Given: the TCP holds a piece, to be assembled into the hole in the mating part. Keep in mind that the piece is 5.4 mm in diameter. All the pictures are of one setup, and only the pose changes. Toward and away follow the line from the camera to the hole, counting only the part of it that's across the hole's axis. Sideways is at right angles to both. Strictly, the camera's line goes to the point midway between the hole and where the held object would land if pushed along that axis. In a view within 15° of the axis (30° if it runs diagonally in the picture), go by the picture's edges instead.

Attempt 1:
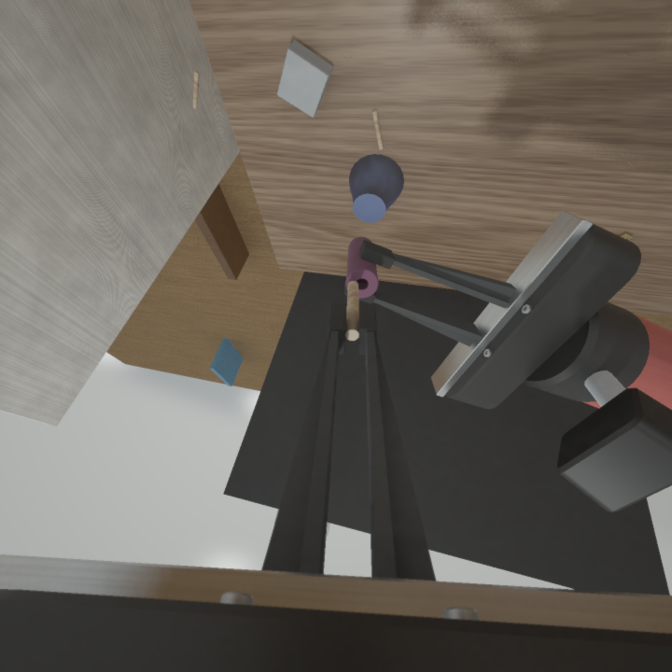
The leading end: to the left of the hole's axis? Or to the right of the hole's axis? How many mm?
Left, 4.5 mm
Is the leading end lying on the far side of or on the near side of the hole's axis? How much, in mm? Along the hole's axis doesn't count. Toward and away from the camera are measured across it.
Near side, 0.3 mm
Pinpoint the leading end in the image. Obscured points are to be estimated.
(353, 285)
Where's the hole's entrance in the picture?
(362, 284)
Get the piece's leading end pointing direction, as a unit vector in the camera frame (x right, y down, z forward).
[0.05, -0.59, 0.81]

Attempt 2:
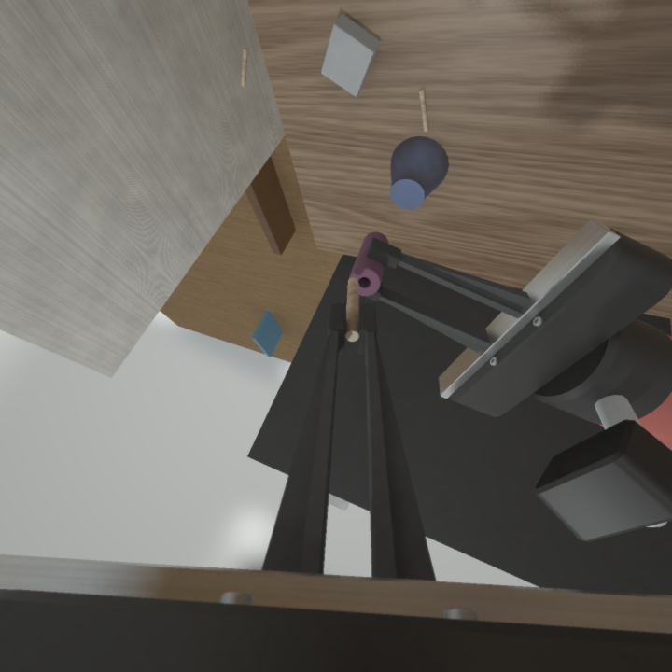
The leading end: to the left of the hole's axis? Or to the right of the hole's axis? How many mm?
Left, 5.5 mm
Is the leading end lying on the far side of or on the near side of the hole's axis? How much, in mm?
Near side, 1.5 mm
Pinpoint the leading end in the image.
(353, 282)
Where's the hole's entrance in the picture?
(364, 282)
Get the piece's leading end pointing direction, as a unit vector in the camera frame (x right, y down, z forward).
[0.05, -0.63, 0.77]

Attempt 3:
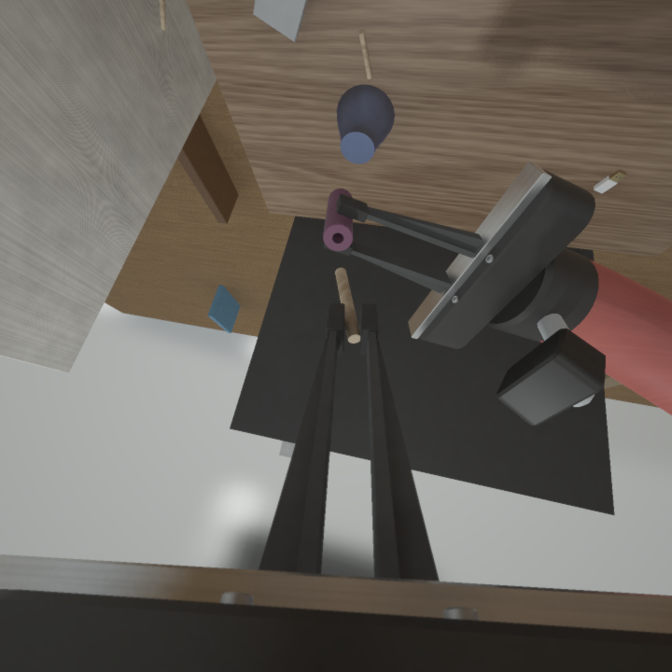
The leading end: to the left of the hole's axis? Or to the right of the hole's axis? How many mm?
Right, 2.4 mm
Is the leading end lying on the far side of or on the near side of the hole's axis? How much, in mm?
Far side, 1.3 mm
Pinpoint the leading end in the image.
(340, 272)
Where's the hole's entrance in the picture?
(338, 238)
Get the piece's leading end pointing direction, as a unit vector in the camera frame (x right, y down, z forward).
[-0.12, -0.76, 0.64]

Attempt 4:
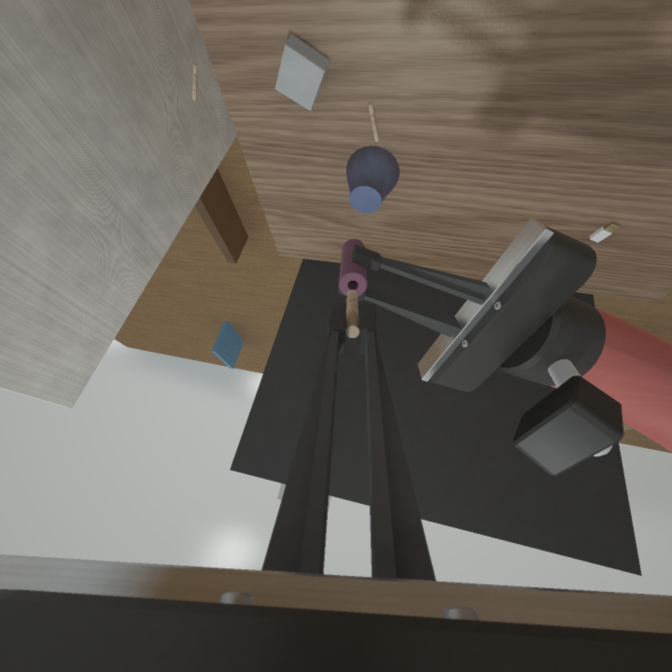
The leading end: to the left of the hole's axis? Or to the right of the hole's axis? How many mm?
Left, 0.3 mm
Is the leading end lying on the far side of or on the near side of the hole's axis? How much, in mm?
Near side, 7.2 mm
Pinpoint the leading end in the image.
(352, 294)
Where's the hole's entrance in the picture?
(352, 285)
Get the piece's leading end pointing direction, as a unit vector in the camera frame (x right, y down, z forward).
[0.05, -0.45, 0.89]

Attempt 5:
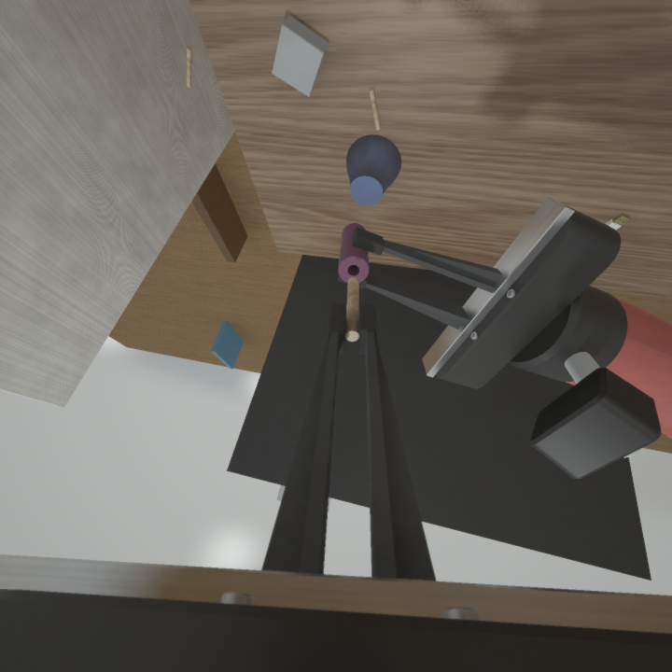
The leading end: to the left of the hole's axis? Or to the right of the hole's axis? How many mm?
0.0 mm
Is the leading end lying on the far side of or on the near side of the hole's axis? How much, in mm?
0.0 mm
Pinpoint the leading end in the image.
(353, 282)
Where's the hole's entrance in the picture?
(353, 270)
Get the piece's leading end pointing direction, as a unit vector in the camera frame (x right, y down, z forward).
[0.05, -0.63, 0.77]

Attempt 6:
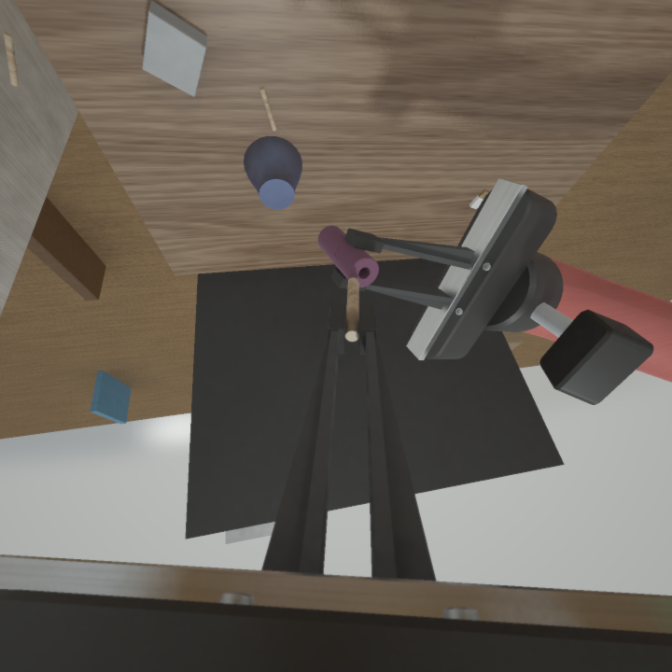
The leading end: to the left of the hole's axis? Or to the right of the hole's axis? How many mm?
Left, 7.2 mm
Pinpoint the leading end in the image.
(353, 282)
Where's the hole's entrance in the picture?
(364, 273)
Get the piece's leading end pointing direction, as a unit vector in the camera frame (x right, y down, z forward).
[0.05, -0.63, 0.77]

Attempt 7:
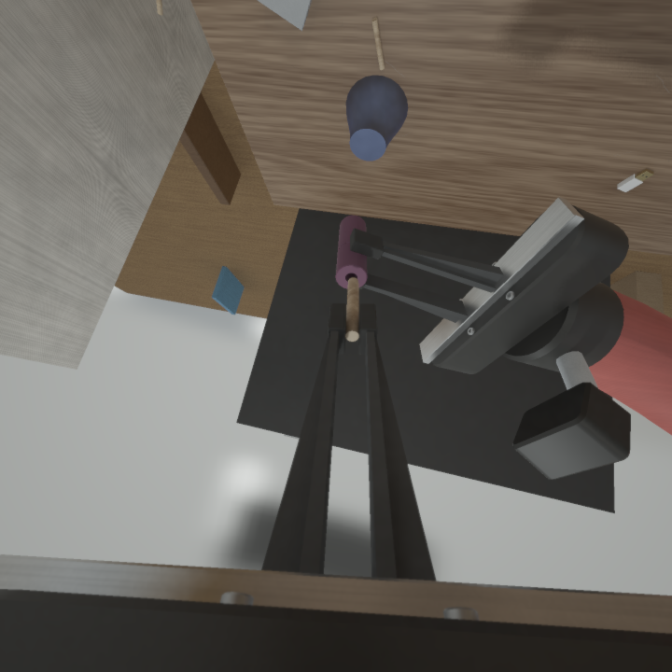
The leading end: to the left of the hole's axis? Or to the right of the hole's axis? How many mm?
Right, 1.1 mm
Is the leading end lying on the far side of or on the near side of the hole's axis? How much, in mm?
Near side, 3.4 mm
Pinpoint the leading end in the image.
(353, 282)
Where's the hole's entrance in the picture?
(351, 277)
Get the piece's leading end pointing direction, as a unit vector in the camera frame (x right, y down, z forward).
[0.05, -0.63, 0.77]

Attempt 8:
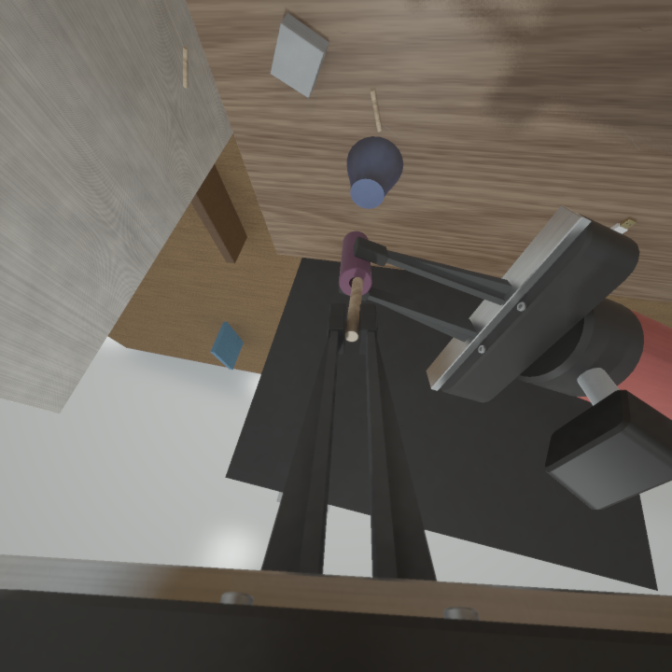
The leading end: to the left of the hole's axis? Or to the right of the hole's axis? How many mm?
Right, 1.2 mm
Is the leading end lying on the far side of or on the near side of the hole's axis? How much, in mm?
Near side, 0.9 mm
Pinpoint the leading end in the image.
(357, 281)
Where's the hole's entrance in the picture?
(355, 283)
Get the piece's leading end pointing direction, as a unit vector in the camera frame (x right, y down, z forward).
[0.11, -0.64, 0.76]
